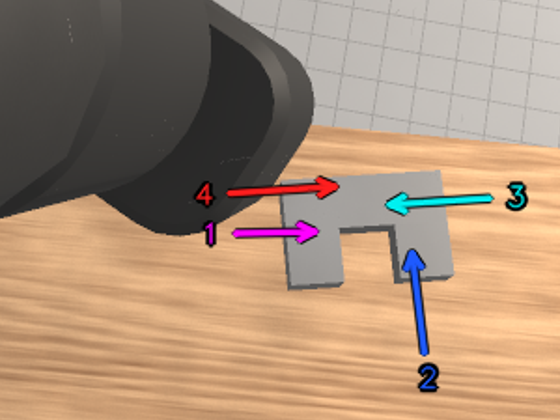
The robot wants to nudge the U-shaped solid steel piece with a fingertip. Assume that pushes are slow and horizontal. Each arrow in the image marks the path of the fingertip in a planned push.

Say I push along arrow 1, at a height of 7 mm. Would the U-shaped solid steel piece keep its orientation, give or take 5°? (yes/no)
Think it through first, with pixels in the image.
The push goes from (236, 233) to (314, 231).
In the image, it goes mostly right.
The center of mass is at (363, 225).
The push's line passes through the center of mass.
Pushing right, through the center of mass, slides it with almost no turn.
Answer: yes
